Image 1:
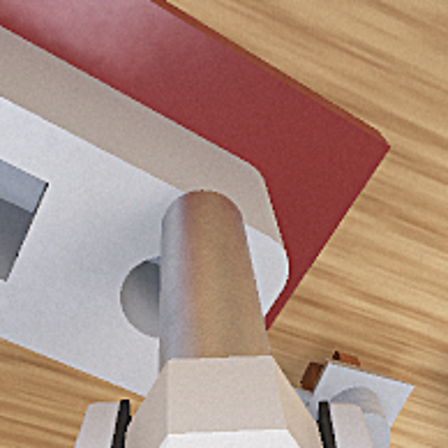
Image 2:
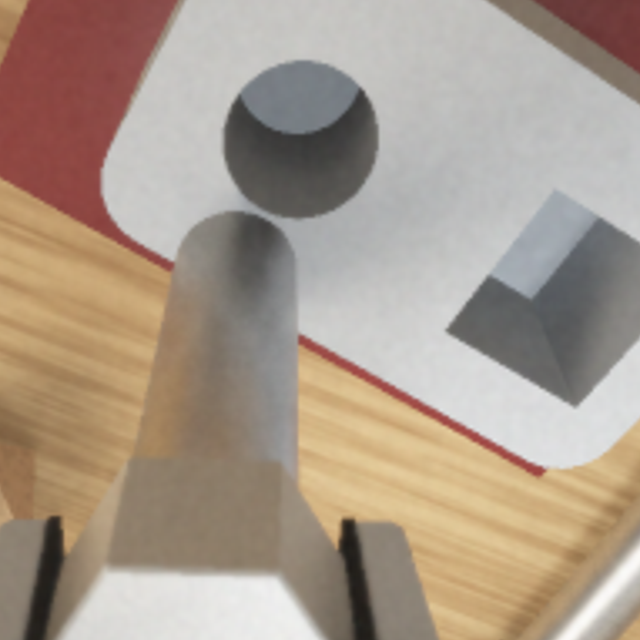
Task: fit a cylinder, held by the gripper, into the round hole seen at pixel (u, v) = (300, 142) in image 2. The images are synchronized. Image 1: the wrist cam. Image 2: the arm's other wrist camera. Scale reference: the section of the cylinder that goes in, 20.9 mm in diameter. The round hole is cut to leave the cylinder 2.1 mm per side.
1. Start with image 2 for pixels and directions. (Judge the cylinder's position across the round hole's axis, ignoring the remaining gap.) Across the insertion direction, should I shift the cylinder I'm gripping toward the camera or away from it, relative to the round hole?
I should shift it toward the camera.
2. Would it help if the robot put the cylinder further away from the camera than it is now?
No
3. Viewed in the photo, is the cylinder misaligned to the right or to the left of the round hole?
Left
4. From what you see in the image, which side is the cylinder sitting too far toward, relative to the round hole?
The left
